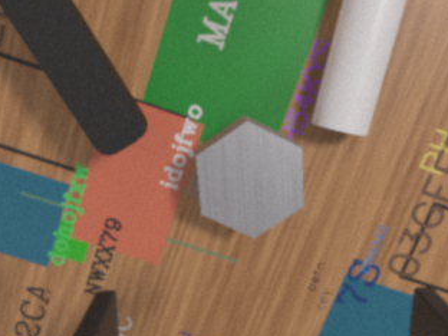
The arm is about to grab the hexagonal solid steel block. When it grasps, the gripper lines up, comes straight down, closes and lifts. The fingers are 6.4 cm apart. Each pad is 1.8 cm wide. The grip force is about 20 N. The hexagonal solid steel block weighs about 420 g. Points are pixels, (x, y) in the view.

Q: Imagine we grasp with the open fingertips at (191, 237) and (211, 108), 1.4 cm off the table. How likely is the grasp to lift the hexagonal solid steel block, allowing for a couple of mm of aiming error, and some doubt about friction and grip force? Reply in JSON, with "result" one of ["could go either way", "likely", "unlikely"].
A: {"result": "could go either way"}
